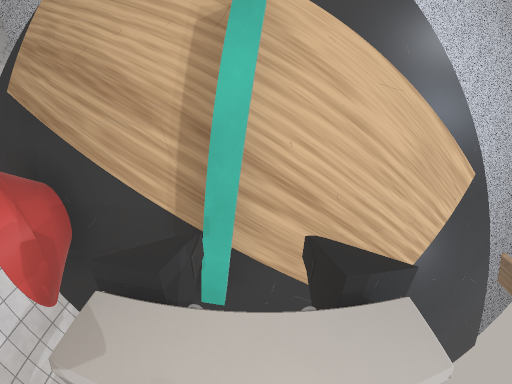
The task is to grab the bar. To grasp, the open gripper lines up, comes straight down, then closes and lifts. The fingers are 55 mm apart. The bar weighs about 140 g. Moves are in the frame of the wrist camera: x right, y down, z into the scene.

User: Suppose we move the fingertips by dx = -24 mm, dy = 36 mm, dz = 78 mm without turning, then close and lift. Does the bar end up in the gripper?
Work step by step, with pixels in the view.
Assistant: Open fingertips: (198, 262) and (257, 264)
Their height above the table: 13 mm
Way in: clear.
The fingers overlap it by 11 mm from their tips.
Width at the pads: 23 mm
Once gripped, the pads press on it about 5° from head-on.
Weight: about 140 g
Center of mass: (225, 165), 90 mm horizontally from the middle of where it's gripped
The pads can hold that.
Answer: Yes

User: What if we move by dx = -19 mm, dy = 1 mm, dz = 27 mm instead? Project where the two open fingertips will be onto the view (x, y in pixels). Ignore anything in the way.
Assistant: (185, 236) and (266, 239)

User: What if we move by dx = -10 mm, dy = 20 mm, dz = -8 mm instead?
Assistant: (183, 282) and (286, 286)

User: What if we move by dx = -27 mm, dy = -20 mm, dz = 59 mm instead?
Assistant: (187, 202) and (254, 203)

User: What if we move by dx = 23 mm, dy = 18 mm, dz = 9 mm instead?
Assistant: (245, 271) and (334, 269)

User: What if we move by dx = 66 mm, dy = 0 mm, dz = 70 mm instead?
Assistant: (299, 225) and (356, 224)

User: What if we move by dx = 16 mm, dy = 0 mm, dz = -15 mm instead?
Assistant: (228, 252) and (339, 251)

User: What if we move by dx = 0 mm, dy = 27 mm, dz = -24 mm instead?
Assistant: (195, 309) and (310, 311)
